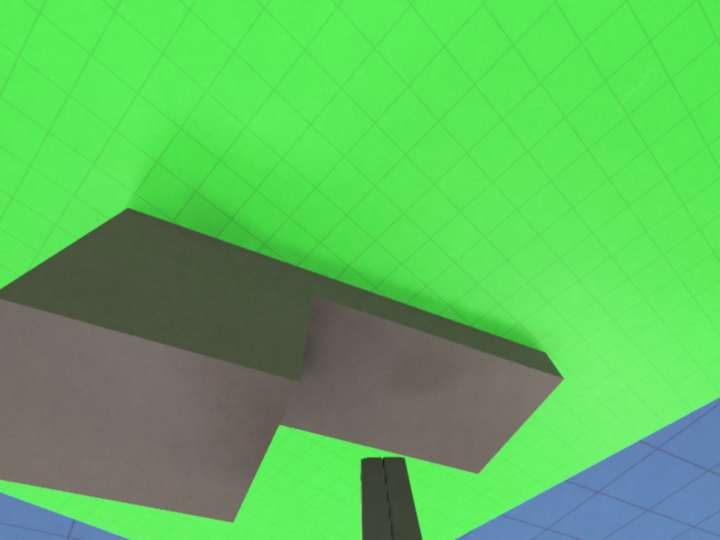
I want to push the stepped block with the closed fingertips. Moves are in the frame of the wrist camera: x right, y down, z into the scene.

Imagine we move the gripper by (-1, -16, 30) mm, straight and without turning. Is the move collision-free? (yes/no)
no
